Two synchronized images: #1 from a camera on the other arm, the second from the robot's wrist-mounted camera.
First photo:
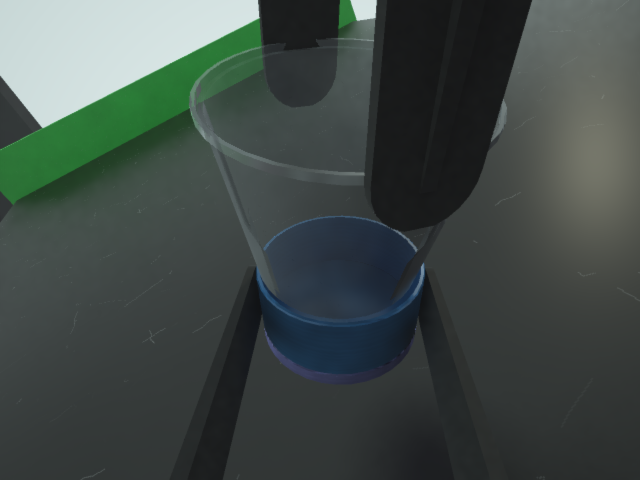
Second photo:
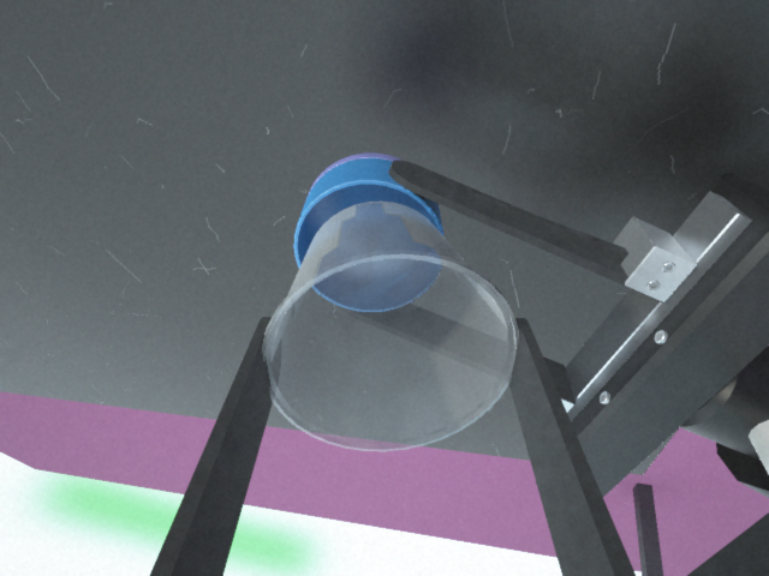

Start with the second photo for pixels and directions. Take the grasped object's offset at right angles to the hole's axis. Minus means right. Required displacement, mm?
3.1 mm
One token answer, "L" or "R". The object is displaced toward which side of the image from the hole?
R
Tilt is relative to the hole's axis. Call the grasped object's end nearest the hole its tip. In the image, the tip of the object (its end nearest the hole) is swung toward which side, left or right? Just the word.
left
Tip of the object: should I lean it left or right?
Right.
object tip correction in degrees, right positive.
6
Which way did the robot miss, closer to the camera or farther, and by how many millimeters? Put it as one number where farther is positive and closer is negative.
+1.9 mm
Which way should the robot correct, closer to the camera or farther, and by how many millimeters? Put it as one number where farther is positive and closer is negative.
-1.9 mm
